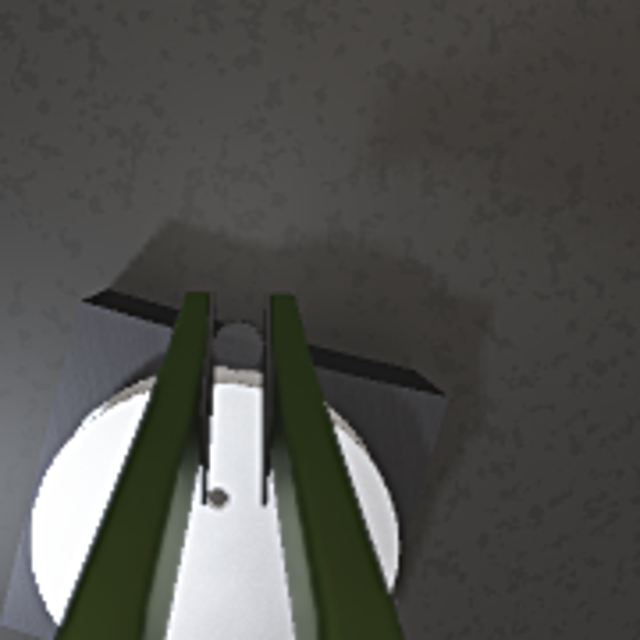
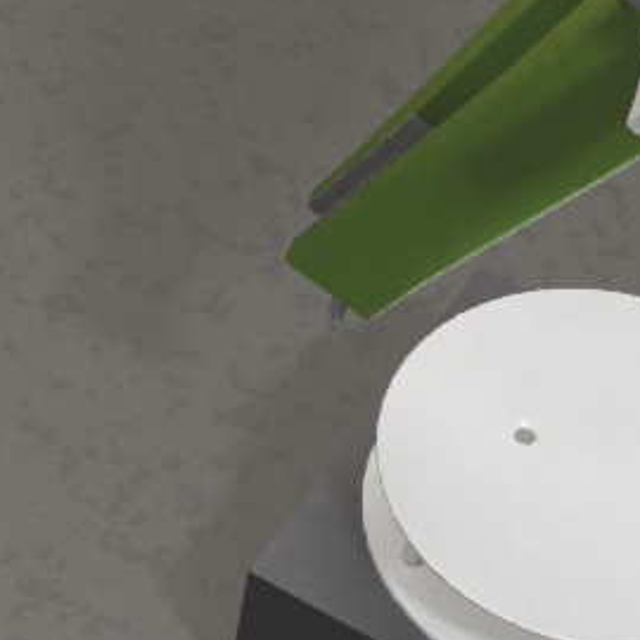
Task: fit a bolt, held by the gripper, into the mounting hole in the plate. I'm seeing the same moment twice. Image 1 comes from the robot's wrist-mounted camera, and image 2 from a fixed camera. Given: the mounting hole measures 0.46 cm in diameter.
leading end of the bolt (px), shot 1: (247, 329)
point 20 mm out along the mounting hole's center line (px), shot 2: (546, 371)

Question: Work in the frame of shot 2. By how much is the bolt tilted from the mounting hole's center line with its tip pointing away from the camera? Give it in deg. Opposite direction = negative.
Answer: 3.3
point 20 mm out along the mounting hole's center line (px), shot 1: (215, 527)

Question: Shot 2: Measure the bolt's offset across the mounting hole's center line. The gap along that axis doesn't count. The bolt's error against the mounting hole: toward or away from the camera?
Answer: Away

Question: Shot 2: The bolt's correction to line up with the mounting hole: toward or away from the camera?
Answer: Toward
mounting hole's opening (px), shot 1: (218, 498)
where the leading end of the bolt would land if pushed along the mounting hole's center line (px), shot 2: (328, 353)
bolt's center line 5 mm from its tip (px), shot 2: (336, 307)
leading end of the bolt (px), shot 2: (334, 322)
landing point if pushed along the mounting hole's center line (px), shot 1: (247, 324)
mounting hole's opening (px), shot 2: (525, 433)

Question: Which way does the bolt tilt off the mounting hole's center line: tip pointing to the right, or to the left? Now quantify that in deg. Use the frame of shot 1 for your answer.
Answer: right, 3.3 degrees

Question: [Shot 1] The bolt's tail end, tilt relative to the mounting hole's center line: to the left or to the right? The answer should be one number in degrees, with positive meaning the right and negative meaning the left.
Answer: -3.3
